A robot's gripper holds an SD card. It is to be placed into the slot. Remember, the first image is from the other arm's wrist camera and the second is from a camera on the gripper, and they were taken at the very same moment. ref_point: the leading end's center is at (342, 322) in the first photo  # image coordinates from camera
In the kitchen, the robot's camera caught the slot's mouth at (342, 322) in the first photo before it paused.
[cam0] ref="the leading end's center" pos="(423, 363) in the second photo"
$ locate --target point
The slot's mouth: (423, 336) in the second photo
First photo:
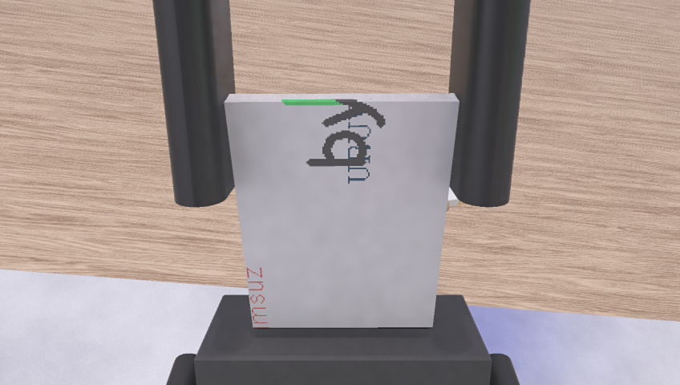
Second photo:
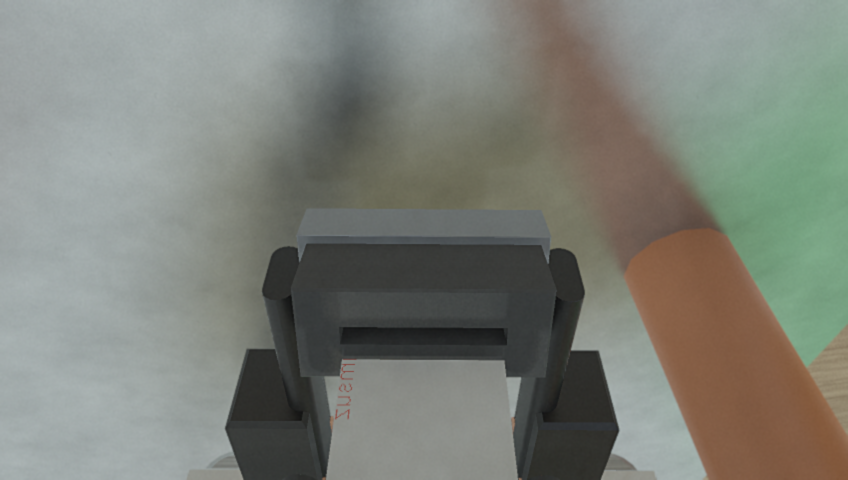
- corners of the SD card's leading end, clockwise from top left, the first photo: (255, 317), (430, 317), (432, 328), (253, 328)
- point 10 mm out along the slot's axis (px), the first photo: (342, 258)
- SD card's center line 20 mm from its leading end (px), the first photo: (342, 196)
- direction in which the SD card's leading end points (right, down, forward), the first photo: [0.00, 0.86, 0.50]
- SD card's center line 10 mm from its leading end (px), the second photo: (422, 421)
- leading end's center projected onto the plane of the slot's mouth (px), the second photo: (423, 354)
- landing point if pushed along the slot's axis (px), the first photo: (342, 336)

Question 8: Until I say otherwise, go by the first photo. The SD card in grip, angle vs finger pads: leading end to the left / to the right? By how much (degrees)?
0°

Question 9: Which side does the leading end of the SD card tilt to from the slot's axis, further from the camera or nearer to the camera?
further

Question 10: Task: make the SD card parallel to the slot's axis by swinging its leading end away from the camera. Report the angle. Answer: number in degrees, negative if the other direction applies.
-12

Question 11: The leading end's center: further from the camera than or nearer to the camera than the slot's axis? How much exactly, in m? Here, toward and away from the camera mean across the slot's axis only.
nearer, 0.0034 m
